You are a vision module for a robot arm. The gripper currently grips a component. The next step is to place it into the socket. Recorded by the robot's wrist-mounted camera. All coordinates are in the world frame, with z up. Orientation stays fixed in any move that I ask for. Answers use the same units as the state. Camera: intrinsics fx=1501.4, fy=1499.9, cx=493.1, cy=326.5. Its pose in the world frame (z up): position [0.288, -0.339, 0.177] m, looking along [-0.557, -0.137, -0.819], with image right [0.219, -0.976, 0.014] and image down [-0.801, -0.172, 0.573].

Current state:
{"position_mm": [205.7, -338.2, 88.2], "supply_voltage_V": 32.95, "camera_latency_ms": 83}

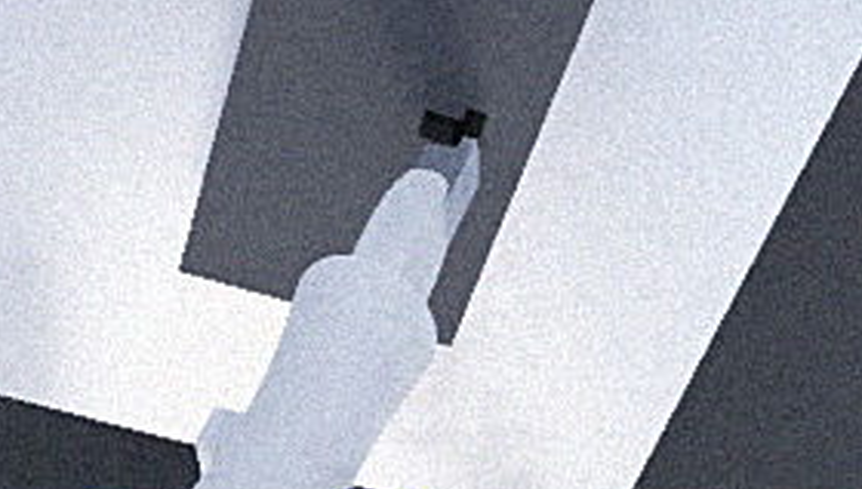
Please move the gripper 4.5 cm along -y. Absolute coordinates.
[205.7, -383.2, 88.2]
